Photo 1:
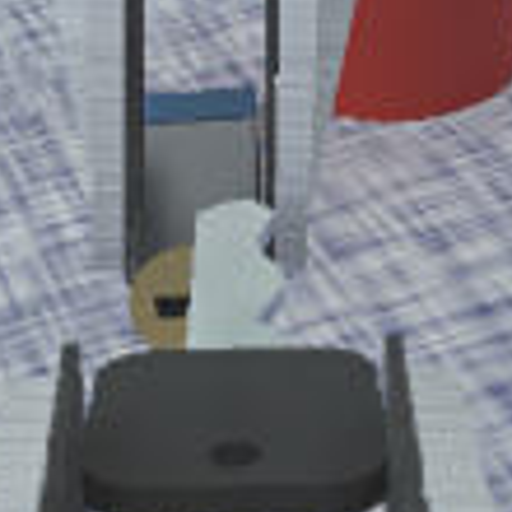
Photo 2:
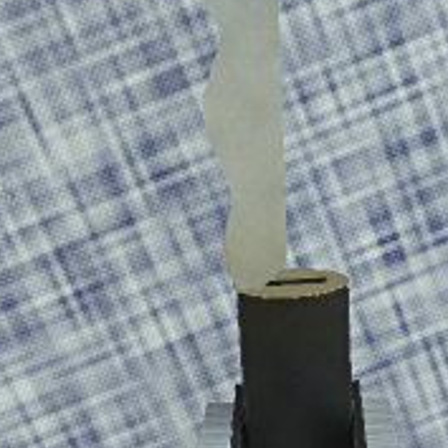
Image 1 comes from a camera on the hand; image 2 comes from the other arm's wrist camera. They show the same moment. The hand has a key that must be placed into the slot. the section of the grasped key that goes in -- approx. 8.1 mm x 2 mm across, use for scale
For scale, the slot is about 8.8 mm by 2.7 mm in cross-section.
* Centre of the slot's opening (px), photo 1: (198, 305)
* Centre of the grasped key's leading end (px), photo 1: (240, 211)
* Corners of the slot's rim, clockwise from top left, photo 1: (153, 296), (241, 290), (242, 313), (156, 319)
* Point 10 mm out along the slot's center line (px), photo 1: (197, 359)
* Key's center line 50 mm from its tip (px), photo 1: (234, 465)
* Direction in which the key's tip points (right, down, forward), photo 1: [0.01, -0.40, 0.92]
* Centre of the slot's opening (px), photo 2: (290, 282)
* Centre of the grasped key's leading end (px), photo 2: (250, 285)
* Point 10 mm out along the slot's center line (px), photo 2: (286, 200)
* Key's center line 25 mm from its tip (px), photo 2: (238, 50)
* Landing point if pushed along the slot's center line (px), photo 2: (252, 311)
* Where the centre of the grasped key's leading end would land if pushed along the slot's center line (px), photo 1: (240, 196)
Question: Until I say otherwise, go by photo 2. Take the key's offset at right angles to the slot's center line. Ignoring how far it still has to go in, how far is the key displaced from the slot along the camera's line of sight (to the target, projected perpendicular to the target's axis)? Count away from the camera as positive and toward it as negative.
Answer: -12.3 mm
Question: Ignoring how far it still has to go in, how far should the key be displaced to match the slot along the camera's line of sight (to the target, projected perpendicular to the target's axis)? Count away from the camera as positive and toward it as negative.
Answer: +12.3 mm
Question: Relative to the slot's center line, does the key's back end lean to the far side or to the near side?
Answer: Near side
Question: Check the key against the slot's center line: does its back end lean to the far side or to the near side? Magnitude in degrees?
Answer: Near side, 7°
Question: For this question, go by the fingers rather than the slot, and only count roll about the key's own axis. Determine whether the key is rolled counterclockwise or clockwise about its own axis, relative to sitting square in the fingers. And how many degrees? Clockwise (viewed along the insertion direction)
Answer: 0°
